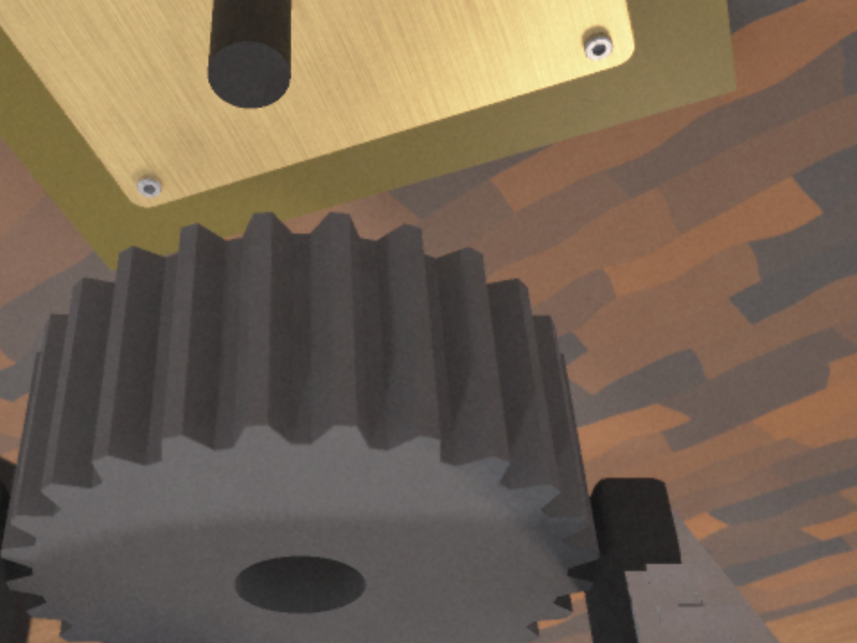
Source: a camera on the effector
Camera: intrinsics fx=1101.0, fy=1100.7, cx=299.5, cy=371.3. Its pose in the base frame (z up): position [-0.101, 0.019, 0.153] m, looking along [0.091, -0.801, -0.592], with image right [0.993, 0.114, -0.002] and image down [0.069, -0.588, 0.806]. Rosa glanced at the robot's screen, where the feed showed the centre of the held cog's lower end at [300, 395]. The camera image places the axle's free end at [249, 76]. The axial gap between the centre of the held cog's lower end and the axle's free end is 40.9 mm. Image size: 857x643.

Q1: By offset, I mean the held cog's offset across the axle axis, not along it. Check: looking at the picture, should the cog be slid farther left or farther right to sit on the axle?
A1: Farther left

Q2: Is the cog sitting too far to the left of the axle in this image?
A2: No

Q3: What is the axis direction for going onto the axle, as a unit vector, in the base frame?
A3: [0.00, 0.00, -1.00]

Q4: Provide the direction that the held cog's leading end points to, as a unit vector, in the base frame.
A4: [0.00, 0.00, -1.00]

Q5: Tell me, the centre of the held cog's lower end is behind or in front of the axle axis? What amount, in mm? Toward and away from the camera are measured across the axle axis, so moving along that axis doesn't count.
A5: 3.4 mm behind

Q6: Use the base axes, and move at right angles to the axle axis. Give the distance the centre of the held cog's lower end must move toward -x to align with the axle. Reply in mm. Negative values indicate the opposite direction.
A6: 6.1

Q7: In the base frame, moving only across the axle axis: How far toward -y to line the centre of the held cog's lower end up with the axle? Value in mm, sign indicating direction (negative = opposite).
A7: -3.0

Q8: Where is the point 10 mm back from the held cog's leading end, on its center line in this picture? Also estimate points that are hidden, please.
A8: [300, 489]

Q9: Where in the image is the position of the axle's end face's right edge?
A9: [290, 77]

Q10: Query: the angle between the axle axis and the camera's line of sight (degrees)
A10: 39

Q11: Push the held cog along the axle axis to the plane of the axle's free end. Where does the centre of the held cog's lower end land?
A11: [300, 101]

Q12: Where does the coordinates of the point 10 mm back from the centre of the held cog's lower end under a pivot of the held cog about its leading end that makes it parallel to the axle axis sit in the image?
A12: [299, 489]
